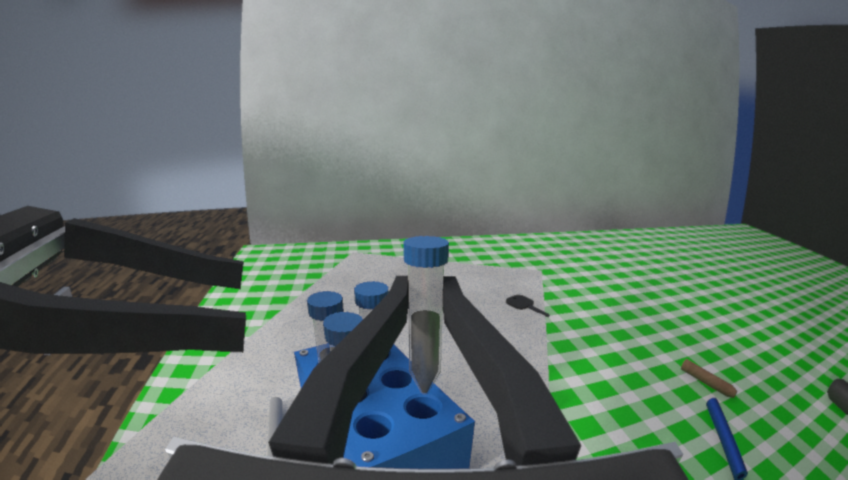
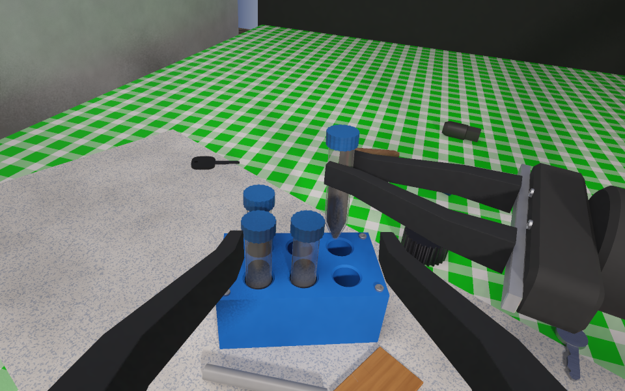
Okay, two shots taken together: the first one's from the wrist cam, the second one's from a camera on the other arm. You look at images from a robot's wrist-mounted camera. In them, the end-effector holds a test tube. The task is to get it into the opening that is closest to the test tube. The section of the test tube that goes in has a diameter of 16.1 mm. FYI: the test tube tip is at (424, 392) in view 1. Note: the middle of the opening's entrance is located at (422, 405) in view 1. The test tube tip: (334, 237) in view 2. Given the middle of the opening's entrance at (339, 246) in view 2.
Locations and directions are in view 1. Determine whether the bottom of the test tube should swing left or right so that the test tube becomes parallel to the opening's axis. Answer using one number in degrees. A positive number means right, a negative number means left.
0

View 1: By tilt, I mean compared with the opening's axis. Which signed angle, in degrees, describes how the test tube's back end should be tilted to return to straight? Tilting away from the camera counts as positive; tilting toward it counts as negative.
-3°

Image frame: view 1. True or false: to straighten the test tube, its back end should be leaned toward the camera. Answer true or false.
true
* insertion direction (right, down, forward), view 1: [-0.01, 0.95, 0.30]
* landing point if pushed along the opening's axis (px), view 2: (334, 243)
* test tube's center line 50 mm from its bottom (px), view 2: (339, 176)
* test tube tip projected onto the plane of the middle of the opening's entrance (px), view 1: (424, 399)
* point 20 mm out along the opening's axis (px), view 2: (343, 224)
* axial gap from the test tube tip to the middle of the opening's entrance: 5 mm

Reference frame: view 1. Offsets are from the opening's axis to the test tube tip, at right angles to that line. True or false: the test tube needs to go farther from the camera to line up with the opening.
False

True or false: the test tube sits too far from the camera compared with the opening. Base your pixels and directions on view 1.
True
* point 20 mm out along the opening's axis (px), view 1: (423, 376)
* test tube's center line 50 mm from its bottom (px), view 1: (425, 307)
